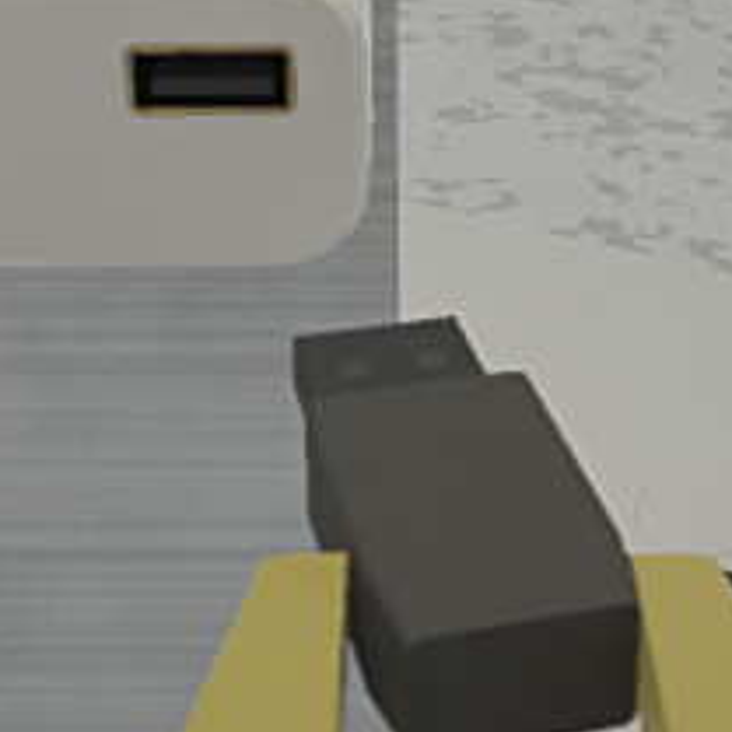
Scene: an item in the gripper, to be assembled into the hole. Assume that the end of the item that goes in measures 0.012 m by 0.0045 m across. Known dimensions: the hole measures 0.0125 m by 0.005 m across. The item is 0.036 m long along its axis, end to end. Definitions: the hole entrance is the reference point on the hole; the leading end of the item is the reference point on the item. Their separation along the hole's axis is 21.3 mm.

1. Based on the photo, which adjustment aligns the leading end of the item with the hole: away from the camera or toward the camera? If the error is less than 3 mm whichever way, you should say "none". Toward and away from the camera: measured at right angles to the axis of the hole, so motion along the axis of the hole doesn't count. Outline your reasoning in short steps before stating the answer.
Tip at [374, 351], hole at [210, 80]
Gap along the axis ≈ 21.3 mm
Pushed straight in, it lands at [379, 215]
Its miss has a component of 112.2 px away from the camera
Scale that way ≈ 11.22 px/mm
Offset = 112.2 / 11.22 = 10.0 mm
So: Toward
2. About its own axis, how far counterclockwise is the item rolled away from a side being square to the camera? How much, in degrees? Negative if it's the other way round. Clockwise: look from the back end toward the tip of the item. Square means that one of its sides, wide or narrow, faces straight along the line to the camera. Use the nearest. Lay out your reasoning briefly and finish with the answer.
Across its tip, its midline runs from [291, 362] to [455, 340]
Square to the camera, that would run from [297, 387] to [450, 315]
So it's rolled about 20° clockwise
So: -20
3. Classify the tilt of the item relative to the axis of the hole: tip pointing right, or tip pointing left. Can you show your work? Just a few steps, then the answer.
Tip at [374, 351]
30 mm back along its center line: [495, 616]
If it were straight, that would be at [365, 628]
The difference has a component of 127.6 px right
At about 17.55 px/mm, that's 127.6 / 17.55 = 7.3 mm
Its back end leans asin(7.3 / 30) = 14° that way, so its tip points left
So: Left
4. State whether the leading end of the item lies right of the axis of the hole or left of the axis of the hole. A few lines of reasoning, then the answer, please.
Tip at [374, 351], hole at [210, 80]
Gap along the axis ≈ 21.3 mm
Pushed straight in, it lands at [379, 215]
Its miss has a component of 184.8 px right
Scale that way ≈ 12.41 px/mm
Offset = 184.8 / 12.41 = 14.9 mm
So: Right
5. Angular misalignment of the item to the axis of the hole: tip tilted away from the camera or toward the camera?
Away
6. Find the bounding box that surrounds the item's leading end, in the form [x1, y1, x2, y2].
[291, 313, 455, 389]
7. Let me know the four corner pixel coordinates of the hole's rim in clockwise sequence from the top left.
[130, 51], [288, 50], [290, 108], [134, 109]
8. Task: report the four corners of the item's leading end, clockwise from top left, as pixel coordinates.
[291, 334], [455, 313], [455, 367], [292, 389]
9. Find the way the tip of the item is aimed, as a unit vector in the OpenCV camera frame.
[-0.25, -0.38, 0.89]
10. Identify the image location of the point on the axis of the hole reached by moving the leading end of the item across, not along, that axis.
[180, 200]
